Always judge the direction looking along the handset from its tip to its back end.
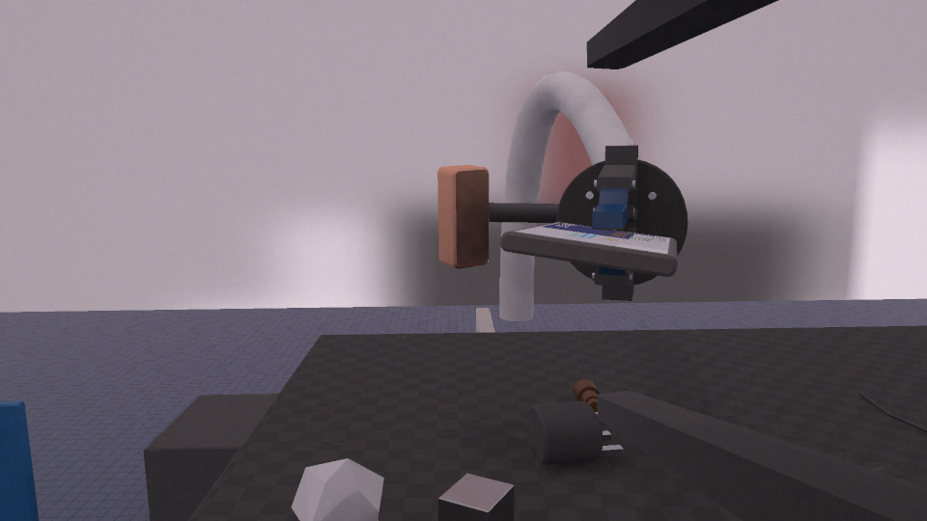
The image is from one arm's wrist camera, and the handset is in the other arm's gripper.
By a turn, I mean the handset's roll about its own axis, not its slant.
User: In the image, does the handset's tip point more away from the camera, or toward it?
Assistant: Toward
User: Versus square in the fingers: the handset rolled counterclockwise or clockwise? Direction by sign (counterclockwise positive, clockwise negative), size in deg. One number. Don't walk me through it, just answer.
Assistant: -7
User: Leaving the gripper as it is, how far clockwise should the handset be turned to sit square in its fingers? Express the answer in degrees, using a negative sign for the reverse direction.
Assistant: -7
